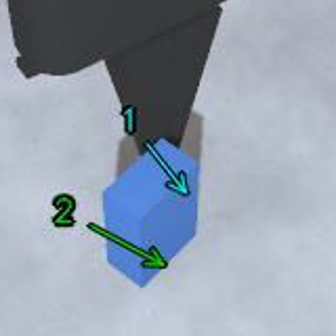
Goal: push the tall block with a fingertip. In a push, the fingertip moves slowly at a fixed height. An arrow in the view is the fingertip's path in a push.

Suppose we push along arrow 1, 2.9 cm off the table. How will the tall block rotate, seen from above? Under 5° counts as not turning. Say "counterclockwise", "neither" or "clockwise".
clockwise
